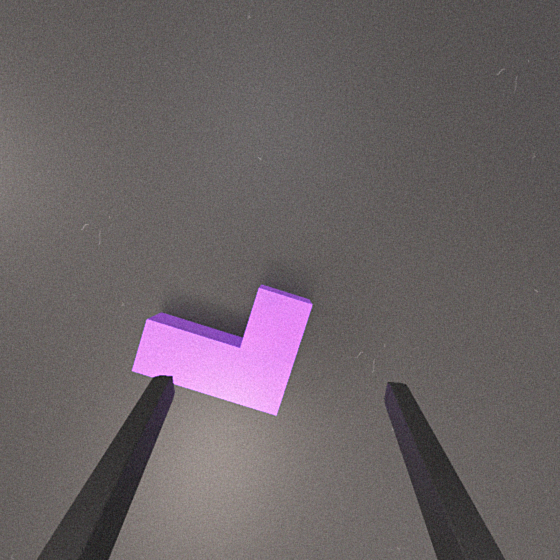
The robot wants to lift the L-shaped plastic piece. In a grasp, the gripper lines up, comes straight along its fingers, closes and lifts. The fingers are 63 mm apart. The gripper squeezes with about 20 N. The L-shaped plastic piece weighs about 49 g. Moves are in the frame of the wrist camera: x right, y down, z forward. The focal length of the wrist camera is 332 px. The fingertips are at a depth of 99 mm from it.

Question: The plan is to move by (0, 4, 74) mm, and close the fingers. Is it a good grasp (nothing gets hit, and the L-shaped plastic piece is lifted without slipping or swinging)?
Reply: No.

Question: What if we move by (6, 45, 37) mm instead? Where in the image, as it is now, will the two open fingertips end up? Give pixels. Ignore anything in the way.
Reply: (216, 466) and (371, 471)

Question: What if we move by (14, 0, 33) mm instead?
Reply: (236, 358) and (395, 363)

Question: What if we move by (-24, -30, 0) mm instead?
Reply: (95, 284) and (306, 290)
